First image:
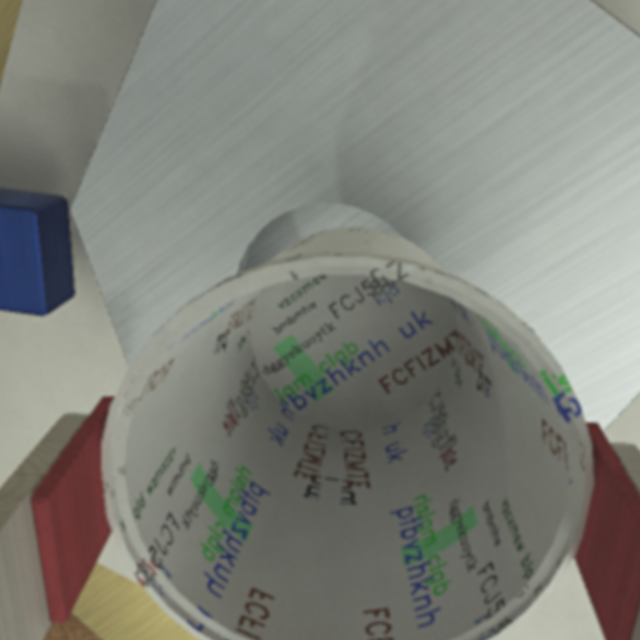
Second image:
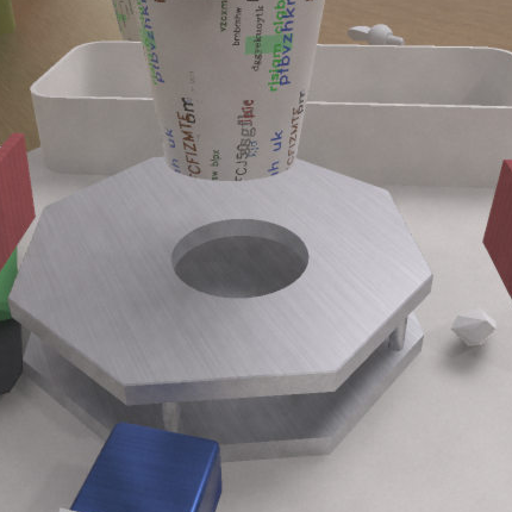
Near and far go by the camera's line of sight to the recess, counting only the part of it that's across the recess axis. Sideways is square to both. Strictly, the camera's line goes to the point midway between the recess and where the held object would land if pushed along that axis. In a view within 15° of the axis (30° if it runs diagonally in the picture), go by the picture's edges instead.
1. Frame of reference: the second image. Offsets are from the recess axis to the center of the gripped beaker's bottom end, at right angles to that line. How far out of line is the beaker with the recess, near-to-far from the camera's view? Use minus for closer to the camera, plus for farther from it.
+10.7 mm
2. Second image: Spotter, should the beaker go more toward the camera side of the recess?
Yes
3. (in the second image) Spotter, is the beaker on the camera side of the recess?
No
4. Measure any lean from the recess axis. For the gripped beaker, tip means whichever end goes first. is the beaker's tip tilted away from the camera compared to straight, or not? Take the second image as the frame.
no
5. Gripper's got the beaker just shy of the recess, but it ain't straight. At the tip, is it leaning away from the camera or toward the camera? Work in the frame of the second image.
Toward
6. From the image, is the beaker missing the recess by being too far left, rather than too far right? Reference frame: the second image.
Yes
